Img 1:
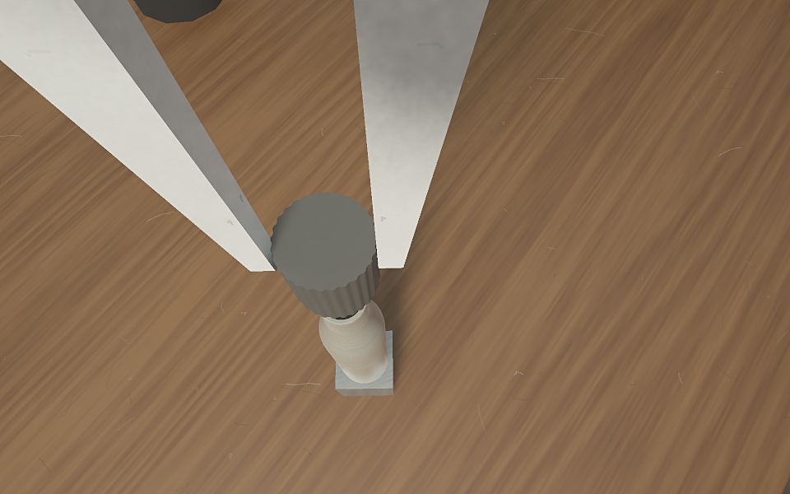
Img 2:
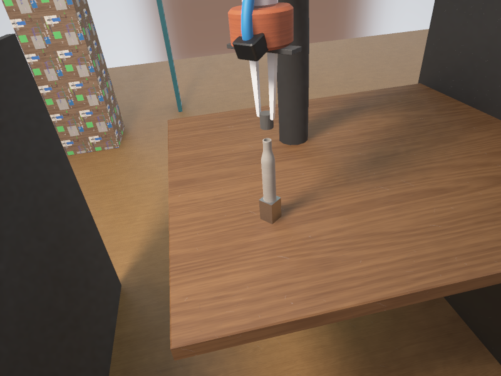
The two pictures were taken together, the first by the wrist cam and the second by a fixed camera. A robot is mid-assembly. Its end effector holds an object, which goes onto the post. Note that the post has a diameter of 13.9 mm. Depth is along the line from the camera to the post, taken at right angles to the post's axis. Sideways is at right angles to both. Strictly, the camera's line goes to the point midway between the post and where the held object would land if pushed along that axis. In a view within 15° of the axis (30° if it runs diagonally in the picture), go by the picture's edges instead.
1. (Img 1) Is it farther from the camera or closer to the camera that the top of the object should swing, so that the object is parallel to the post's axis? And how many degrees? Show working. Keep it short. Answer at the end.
Leading end at [336, 275]
20 mm back along its center line: [325, 244]
If it were straight, that would be at [325, 244]
The difference has a component of 0.1 px closer to the camera
At about 4.7 px/mm, that's 0.1 / 4.7 = 0.0 mm
Its top leans asin(0.0 / 20) = 0° that way
Final answer: 0 deg

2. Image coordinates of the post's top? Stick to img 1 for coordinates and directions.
[341, 299]

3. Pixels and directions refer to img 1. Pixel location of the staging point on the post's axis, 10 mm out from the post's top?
[337, 289]

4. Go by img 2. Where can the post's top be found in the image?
[267, 140]

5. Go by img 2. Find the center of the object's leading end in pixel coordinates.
[266, 127]

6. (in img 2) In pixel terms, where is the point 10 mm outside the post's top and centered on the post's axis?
[266, 134]

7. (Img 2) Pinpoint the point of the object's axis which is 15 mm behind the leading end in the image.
[266, 118]

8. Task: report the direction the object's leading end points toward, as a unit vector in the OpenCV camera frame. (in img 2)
[0.07, 0.83, 0.56]

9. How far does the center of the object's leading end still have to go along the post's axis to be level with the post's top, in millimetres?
21.7 mm

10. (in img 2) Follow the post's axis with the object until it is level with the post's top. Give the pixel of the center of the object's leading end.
[267, 140]

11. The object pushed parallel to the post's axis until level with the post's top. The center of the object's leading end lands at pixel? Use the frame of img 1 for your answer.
[344, 299]

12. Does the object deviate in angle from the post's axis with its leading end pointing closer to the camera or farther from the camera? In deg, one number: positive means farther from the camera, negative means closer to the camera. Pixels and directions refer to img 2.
0

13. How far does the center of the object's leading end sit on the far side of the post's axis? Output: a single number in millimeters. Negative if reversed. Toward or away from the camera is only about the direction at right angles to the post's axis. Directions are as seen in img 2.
-0.5
